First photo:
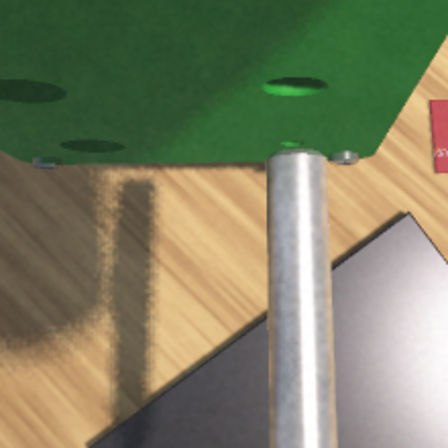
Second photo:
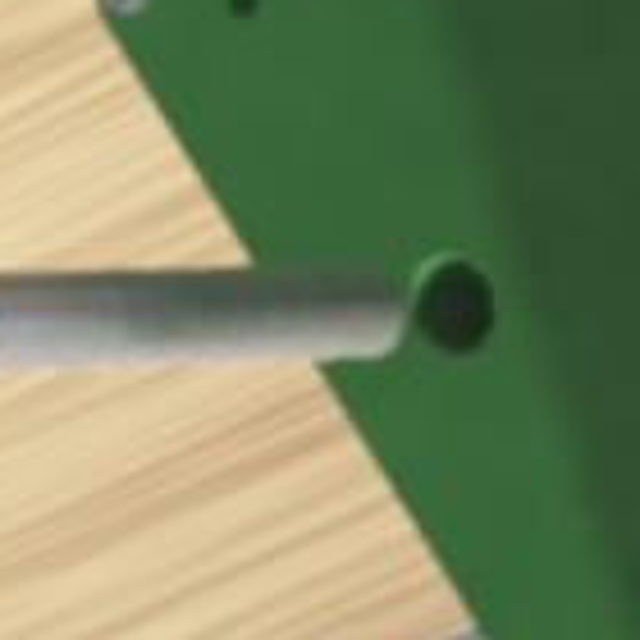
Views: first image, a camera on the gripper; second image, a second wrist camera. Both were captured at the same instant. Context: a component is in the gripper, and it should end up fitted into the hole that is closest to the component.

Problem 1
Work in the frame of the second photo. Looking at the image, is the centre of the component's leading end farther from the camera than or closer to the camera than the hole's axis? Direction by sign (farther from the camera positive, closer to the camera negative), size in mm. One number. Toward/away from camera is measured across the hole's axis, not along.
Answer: 0
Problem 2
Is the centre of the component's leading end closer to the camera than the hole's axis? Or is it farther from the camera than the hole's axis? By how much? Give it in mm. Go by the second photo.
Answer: 0 mm
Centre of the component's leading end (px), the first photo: (296, 153)
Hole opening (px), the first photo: (294, 86)
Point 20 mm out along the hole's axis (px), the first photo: (298, 257)
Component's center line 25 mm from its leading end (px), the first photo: (302, 383)
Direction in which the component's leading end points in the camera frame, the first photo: [-0.01, -0.96, 0.29]
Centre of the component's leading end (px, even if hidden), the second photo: (373, 309)
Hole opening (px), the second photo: (451, 305)
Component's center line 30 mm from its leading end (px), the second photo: (57, 319)
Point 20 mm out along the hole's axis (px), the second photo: (253, 311)
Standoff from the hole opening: 8 mm
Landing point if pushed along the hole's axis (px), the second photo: (453, 306)
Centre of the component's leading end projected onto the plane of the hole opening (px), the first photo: (294, 86)
